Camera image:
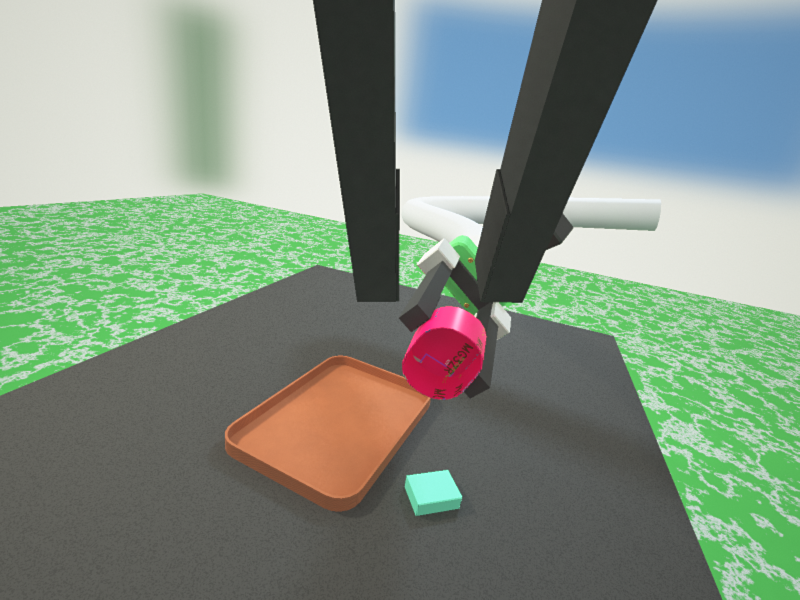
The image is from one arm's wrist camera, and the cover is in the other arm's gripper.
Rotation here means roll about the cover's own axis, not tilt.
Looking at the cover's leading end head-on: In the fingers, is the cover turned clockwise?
No

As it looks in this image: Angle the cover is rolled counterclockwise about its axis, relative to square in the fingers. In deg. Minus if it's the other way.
18

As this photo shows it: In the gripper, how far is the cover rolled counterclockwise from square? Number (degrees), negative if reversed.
18

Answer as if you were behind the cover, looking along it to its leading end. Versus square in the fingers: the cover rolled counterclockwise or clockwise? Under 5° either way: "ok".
Clockwise
